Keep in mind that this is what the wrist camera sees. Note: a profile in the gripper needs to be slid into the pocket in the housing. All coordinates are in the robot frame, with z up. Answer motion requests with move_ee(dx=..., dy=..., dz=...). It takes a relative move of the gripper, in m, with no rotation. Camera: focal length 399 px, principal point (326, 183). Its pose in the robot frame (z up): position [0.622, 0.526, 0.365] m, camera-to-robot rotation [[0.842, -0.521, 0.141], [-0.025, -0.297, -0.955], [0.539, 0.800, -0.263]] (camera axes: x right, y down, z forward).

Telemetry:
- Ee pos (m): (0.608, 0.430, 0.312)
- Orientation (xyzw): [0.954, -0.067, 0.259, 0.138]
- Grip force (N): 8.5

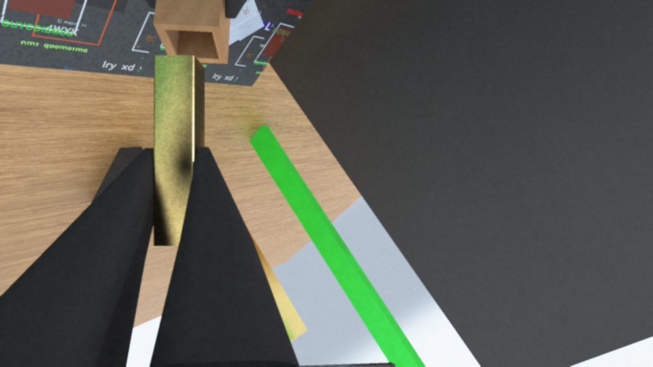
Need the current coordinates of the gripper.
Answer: (0.608, 0.430, 0.312)
